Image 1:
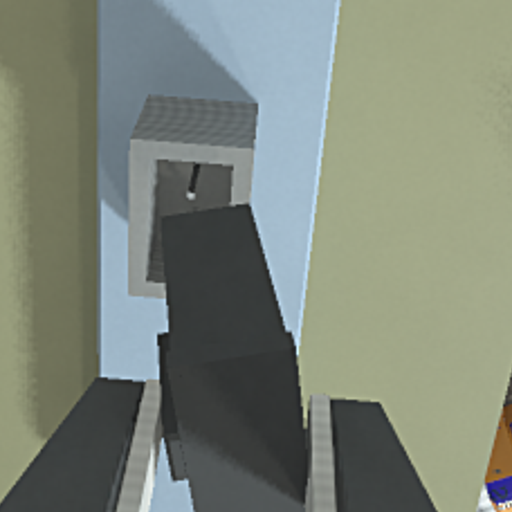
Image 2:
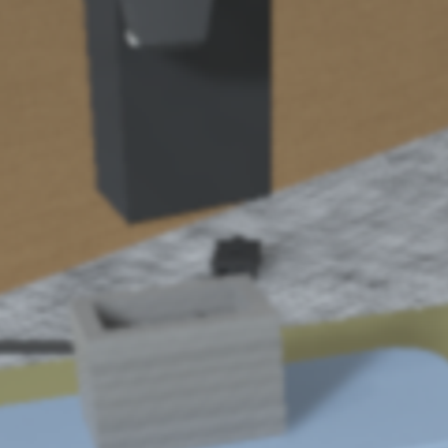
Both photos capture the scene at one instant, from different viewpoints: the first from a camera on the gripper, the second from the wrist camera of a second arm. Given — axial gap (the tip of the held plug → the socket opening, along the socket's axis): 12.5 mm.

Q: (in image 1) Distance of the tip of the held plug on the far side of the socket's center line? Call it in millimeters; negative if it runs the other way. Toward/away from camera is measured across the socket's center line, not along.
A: -2.0
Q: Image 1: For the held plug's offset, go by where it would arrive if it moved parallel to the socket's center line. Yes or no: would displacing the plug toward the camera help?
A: No
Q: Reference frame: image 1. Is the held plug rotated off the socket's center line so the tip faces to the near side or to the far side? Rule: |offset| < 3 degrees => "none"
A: none
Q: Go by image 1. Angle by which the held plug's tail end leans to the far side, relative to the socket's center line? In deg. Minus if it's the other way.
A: -2
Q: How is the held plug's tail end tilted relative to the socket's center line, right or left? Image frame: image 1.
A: Right
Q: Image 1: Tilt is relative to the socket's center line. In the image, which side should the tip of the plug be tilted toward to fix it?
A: Right
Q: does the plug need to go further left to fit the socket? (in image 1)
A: yes
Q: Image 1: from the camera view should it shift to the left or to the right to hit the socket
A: to the left
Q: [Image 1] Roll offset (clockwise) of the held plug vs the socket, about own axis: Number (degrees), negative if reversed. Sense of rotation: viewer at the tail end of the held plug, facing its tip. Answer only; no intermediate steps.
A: -11
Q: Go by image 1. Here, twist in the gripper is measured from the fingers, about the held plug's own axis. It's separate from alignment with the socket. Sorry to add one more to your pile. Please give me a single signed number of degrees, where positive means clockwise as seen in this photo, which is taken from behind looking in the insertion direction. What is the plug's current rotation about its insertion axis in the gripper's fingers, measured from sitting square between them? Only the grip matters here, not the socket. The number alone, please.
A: -11
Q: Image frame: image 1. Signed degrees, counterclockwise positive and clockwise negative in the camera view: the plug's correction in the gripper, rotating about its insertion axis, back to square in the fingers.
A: -11°
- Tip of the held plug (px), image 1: (214, 276)
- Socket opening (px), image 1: (188, 225)
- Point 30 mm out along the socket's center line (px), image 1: (149, 403)
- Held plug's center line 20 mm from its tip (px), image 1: (238, 410)
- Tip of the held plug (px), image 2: (183, 195)
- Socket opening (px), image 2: (171, 306)
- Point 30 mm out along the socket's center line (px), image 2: (143, 4)
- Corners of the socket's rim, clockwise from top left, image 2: (90, 302), (233, 282), (254, 310), (104, 331)
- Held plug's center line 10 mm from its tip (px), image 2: (180, 96)
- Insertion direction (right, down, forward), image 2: [0.05, 0.88, 0.48]
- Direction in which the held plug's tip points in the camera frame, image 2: [-0.02, 0.79, 0.61]
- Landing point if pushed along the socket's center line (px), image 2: (193, 316)
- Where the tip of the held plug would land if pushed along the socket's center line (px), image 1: (223, 216)
